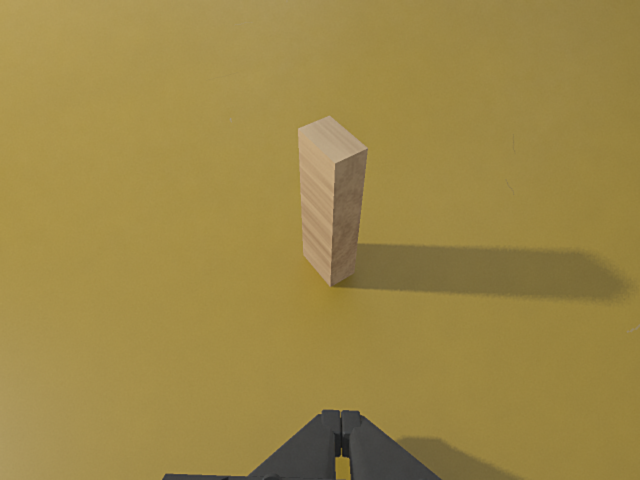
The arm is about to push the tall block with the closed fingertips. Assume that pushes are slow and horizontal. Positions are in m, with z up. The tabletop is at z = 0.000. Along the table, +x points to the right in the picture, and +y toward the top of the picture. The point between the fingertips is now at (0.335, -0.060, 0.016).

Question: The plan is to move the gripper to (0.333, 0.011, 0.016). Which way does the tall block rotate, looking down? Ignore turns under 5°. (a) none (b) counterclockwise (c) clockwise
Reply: a

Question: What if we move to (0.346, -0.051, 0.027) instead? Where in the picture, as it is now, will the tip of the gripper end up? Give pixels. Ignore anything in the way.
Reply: (373, 382)

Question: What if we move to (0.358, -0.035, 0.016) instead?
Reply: (399, 353)
